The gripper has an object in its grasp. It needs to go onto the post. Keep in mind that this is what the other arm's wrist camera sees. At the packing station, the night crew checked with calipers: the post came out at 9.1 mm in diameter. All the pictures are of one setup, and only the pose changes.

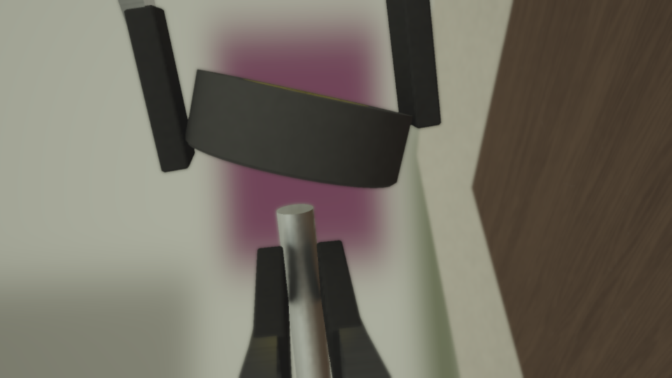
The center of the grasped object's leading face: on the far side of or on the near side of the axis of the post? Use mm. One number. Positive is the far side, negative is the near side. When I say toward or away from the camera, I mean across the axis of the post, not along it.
2
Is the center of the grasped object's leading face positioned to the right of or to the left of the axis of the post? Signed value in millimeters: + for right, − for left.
1
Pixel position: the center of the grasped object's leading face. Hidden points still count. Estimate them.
(292, 160)

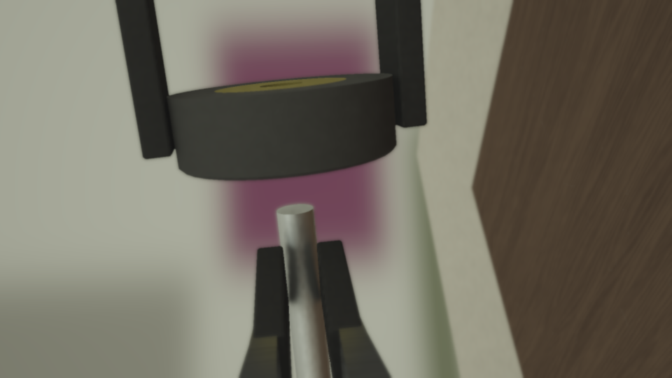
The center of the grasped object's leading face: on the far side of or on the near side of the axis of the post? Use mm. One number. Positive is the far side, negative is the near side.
0
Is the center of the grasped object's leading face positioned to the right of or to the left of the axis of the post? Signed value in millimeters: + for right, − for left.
0
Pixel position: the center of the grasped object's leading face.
(288, 155)

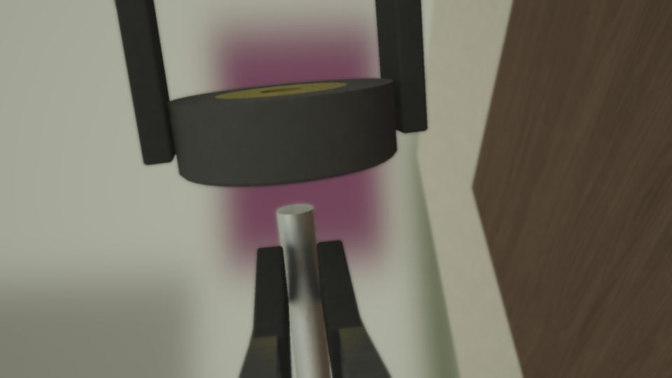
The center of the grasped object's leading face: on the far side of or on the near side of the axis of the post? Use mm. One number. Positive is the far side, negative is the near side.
0
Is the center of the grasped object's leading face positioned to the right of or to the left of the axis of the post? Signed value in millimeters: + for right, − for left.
0
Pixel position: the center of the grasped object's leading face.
(289, 160)

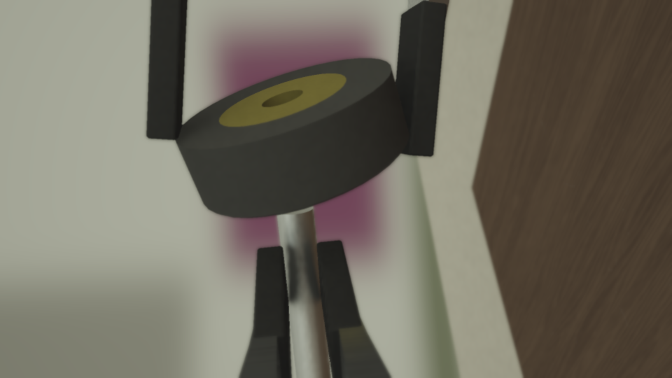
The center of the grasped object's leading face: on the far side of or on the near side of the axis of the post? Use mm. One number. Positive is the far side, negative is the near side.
0
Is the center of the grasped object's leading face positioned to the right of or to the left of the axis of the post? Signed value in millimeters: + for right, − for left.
4
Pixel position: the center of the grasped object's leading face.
(305, 162)

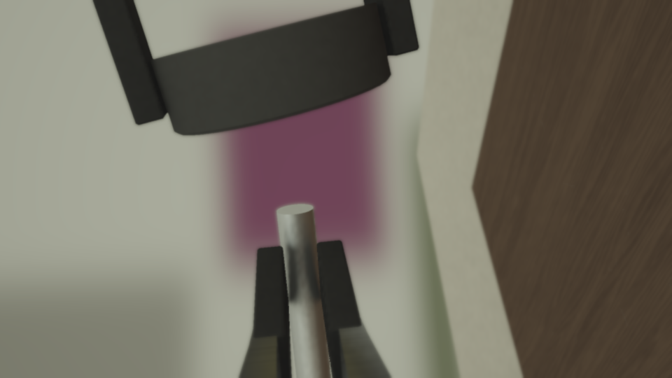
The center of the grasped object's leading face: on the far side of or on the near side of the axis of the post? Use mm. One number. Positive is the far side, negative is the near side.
0
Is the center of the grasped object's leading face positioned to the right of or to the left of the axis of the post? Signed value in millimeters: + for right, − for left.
0
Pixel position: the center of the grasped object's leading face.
(283, 103)

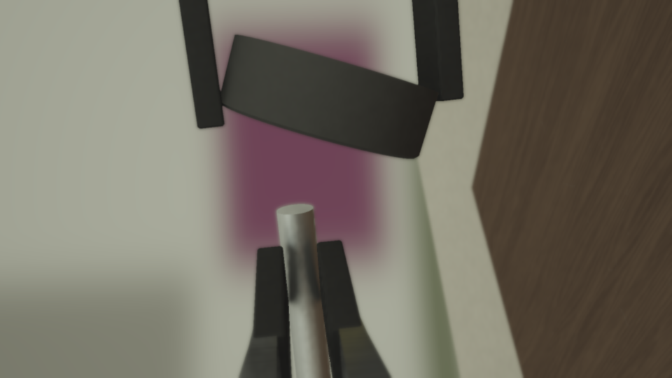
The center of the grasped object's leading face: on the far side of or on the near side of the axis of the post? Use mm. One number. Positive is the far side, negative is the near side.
8
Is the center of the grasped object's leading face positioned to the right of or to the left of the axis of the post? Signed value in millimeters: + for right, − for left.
8
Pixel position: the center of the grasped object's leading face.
(319, 130)

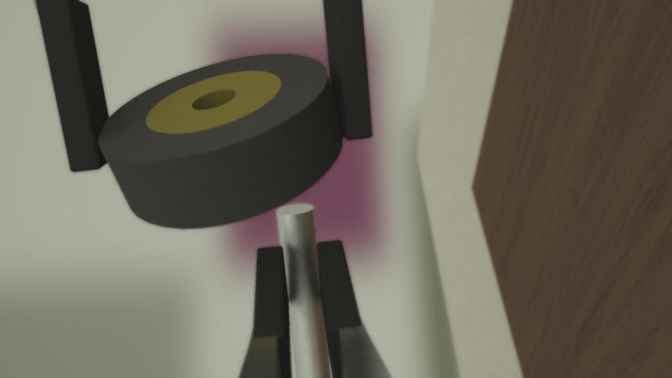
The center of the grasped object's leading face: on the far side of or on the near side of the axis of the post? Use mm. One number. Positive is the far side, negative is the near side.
-1
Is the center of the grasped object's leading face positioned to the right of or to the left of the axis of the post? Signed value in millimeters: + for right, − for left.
-12
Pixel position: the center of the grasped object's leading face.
(236, 163)
